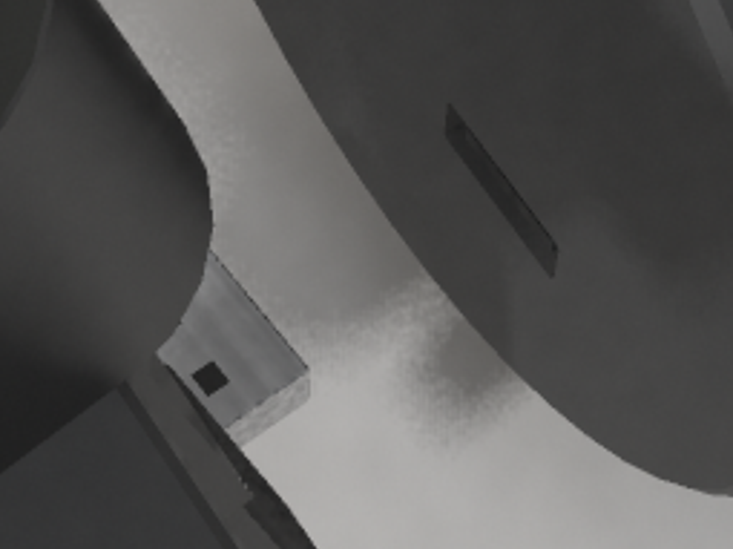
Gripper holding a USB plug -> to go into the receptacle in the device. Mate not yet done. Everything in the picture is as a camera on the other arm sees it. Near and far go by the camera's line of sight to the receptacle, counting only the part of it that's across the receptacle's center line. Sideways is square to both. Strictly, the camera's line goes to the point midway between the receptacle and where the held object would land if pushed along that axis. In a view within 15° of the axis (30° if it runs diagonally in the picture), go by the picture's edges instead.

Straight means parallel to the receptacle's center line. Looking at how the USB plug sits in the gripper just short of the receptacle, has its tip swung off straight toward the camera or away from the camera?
Its tip has swung 2.8° away from the camera.

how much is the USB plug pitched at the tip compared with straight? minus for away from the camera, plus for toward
-2.8°

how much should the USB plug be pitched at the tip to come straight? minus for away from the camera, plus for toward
+2.8°

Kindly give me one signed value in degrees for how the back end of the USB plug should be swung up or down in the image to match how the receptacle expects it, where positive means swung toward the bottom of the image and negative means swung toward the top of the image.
-3.3°

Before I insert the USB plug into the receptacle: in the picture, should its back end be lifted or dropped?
Lifted

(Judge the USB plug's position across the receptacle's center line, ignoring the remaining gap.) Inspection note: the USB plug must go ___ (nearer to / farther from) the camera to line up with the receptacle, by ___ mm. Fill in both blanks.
Nearer to, 10 mm
